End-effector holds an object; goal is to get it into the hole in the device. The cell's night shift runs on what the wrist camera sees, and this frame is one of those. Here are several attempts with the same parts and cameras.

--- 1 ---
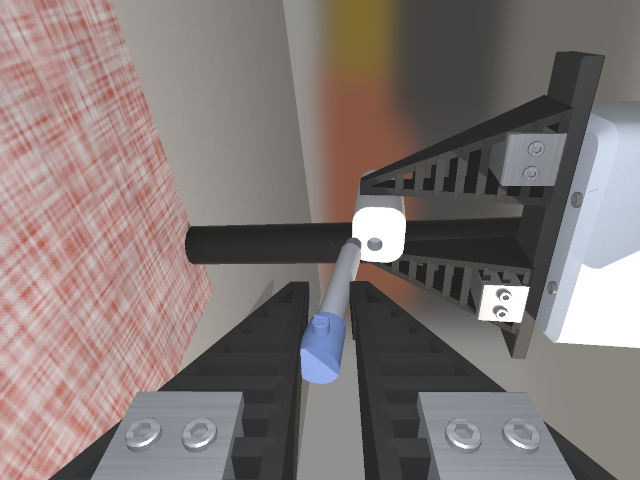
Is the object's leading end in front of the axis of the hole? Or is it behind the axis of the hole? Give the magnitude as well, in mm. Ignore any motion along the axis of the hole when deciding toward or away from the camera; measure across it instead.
6.1 mm in front
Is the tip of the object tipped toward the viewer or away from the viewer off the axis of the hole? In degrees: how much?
1 deg toward
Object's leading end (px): (353, 244)
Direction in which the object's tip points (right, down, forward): [0.23, -0.48, 0.85]
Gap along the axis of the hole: 12.4 mm

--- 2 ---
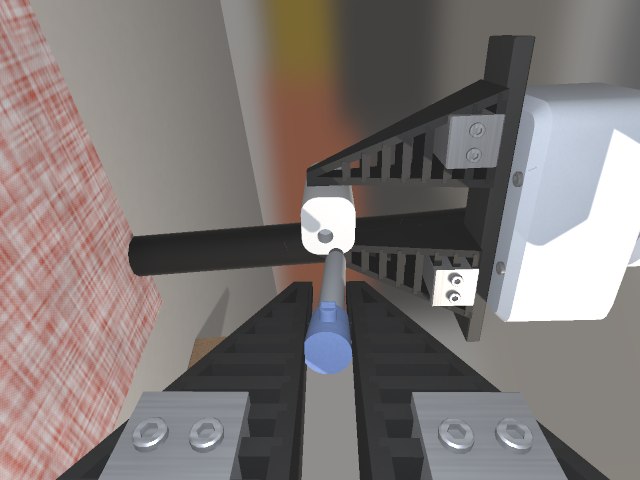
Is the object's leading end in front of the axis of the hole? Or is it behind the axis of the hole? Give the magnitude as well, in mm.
3.2 mm behind
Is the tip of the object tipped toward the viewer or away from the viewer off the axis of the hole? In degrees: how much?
8 deg away
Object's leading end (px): (336, 254)
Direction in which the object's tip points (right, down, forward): [0.07, -0.34, 0.94]
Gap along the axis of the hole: 8.2 mm

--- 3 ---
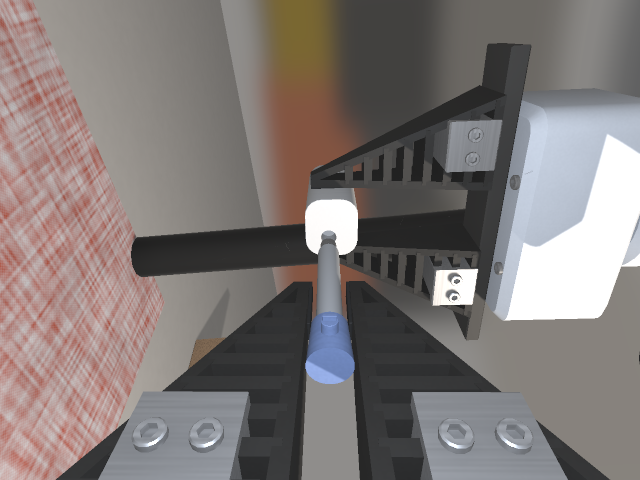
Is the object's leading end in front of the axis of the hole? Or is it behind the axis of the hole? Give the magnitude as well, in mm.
3.0 mm in front
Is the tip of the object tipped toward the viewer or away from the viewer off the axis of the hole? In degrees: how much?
0 deg
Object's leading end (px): (328, 244)
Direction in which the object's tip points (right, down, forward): [0.01, -0.47, 0.88]
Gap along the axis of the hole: 11.6 mm

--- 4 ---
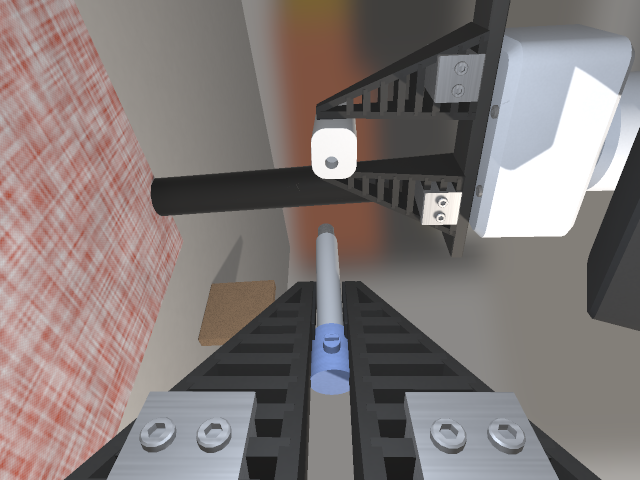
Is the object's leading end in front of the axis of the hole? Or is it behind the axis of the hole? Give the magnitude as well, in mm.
3.0 mm behind
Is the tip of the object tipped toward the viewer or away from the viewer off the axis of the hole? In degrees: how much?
5 deg toward
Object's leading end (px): (325, 229)
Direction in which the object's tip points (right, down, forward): [-0.02, -0.65, 0.76]
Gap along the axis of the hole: 47.8 mm

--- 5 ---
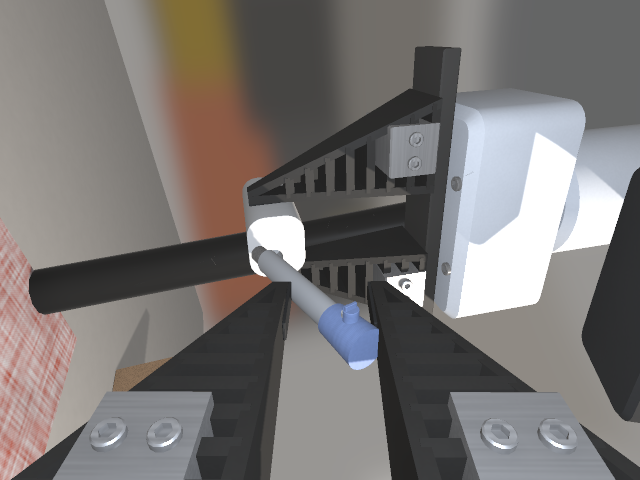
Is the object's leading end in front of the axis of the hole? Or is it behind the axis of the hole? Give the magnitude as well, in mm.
3.8 mm in front
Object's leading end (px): (258, 253)
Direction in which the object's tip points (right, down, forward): [-0.56, -0.37, 0.74]
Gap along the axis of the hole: 1.9 mm

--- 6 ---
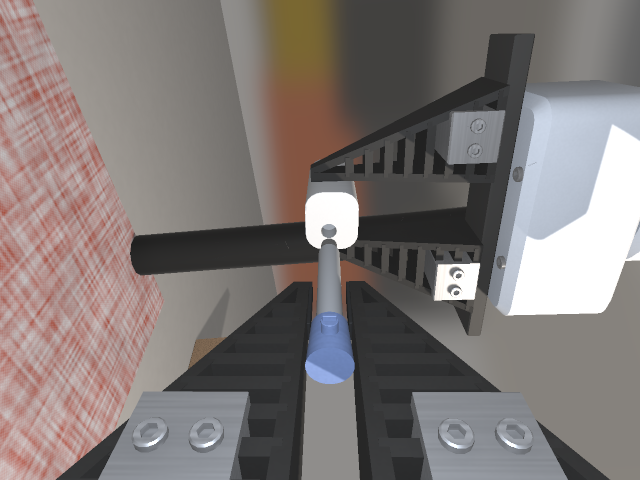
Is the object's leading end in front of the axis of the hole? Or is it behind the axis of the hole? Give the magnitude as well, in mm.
0.0 mm
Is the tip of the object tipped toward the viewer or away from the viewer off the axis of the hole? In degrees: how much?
0 deg
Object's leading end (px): (329, 245)
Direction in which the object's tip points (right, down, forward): [0.02, -0.47, 0.88]
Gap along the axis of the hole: 10.9 mm

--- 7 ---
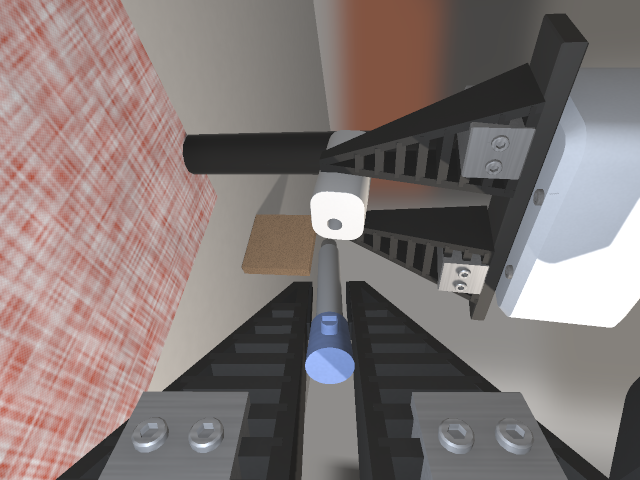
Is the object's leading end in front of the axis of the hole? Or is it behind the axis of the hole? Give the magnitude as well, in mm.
1.7 mm in front
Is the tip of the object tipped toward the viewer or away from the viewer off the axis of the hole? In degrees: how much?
19 deg away
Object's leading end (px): (329, 245)
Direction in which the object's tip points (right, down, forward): [0.02, -0.47, 0.88]
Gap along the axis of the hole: 12.4 mm

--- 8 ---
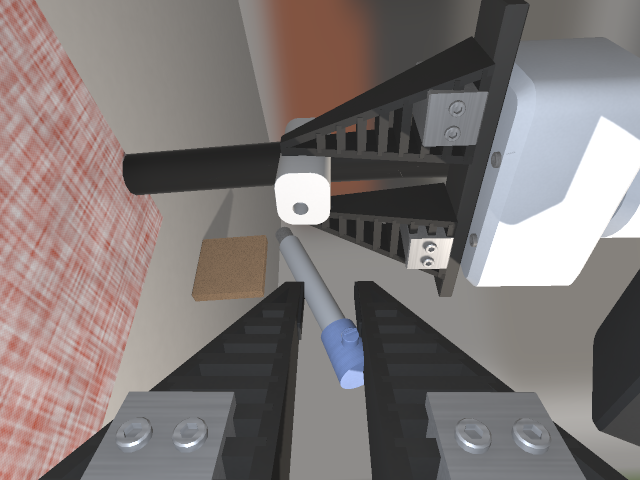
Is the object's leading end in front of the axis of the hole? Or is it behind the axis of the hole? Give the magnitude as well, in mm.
0.8 mm in front
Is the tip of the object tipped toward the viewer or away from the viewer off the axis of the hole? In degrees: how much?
5 deg away
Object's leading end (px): (282, 233)
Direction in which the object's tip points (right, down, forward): [-0.39, -0.60, 0.69]
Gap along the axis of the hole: 15.2 mm
